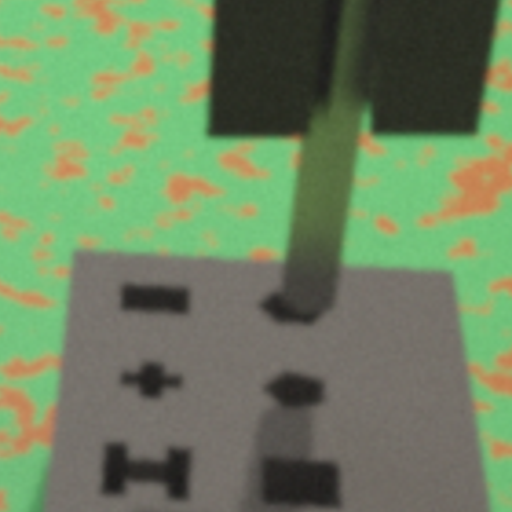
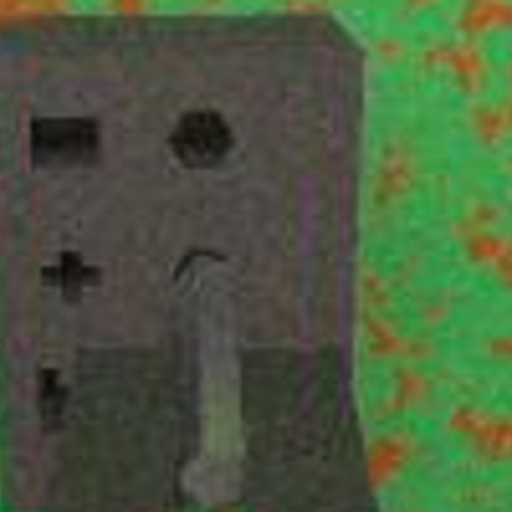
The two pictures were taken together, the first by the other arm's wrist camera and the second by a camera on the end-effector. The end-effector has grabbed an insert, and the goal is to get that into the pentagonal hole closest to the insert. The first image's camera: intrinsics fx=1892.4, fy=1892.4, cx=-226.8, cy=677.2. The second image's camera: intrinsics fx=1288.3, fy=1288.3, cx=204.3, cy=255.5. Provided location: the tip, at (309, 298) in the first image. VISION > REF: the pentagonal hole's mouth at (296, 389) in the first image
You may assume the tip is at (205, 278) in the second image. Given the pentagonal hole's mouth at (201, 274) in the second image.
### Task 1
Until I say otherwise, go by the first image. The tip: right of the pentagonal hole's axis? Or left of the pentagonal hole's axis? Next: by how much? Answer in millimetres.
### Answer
left, 0.5 mm
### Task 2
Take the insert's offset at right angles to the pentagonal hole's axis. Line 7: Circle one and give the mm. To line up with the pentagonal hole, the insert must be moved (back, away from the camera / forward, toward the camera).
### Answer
Forward, toward the camera, 3.9 mm
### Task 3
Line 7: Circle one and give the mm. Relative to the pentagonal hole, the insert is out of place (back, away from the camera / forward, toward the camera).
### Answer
Back, away from the camera, 3.9 mm
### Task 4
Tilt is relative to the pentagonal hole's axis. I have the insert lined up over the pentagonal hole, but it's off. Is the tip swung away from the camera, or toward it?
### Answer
Away from the camera.
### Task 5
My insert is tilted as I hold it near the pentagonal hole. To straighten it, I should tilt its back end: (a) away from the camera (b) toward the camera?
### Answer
a
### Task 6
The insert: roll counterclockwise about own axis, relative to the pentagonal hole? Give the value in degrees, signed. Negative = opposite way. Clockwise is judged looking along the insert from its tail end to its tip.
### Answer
0
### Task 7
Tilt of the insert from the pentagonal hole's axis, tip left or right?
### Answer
right
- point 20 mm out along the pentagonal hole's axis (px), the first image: (320, 262)
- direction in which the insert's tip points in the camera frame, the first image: [0.08, 0.69, 0.72]
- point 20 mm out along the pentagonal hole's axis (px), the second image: (209, 326)
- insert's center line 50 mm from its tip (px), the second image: (214, 468)
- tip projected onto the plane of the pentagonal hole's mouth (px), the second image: (201, 249)
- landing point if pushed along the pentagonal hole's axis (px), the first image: (295, 373)
